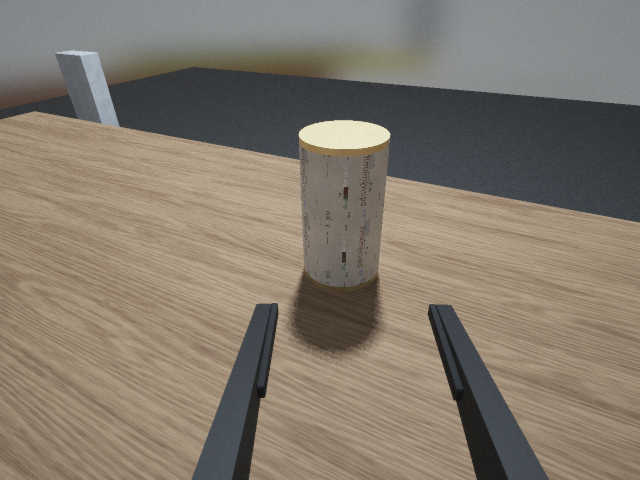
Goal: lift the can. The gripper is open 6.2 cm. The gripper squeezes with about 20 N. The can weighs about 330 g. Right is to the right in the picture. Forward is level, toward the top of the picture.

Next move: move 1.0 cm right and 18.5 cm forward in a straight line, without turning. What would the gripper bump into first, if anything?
The can
